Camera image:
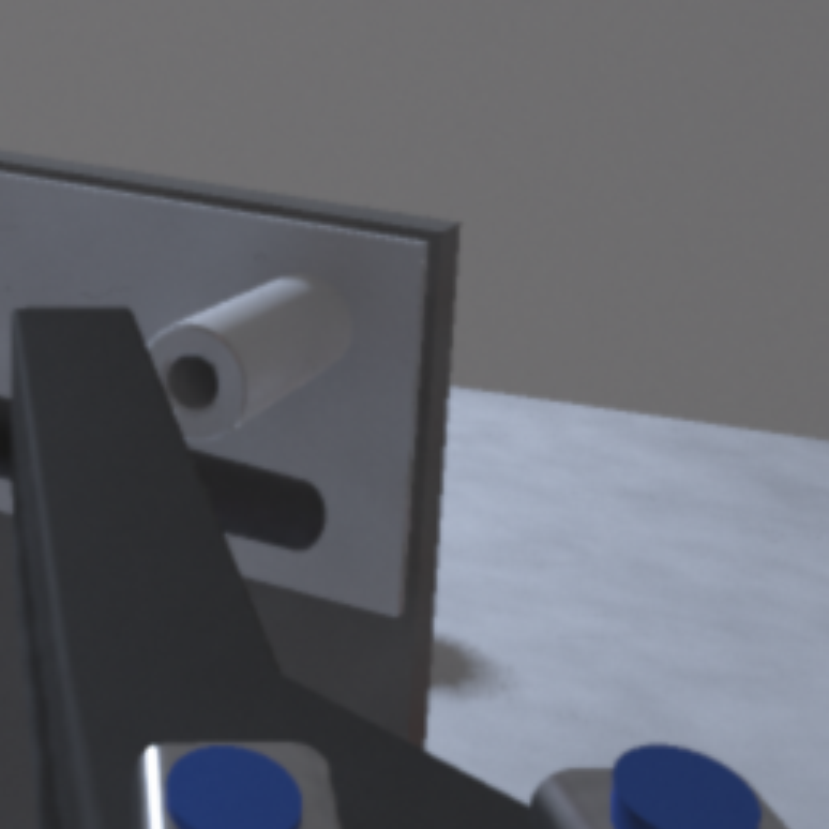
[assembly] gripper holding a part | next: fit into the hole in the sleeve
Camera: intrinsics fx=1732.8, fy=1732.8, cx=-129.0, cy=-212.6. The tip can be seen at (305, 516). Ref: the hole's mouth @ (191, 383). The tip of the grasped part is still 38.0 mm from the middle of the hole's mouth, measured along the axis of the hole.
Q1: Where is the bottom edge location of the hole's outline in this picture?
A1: (191, 411)

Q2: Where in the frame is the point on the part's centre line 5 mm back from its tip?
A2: (255, 503)

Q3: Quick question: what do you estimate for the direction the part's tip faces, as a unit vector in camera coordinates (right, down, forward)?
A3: [0.79, 0.38, 0.48]

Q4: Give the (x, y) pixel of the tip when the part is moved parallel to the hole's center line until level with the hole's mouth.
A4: (420, 412)

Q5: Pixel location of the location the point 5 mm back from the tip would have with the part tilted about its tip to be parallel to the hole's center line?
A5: (285, 534)

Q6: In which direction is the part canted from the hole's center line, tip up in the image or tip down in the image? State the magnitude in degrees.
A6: Down, 18 degrees

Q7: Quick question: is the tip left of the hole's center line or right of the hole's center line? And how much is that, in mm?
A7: Right, 21 mm

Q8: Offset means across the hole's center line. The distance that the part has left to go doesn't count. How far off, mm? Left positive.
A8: -21 mm

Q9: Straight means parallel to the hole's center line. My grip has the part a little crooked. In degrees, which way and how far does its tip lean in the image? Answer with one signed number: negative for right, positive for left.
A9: -26°

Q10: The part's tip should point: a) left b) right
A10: a

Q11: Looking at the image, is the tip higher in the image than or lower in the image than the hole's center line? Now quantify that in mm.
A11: Lower, 1 mm

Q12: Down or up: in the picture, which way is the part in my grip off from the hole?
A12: down
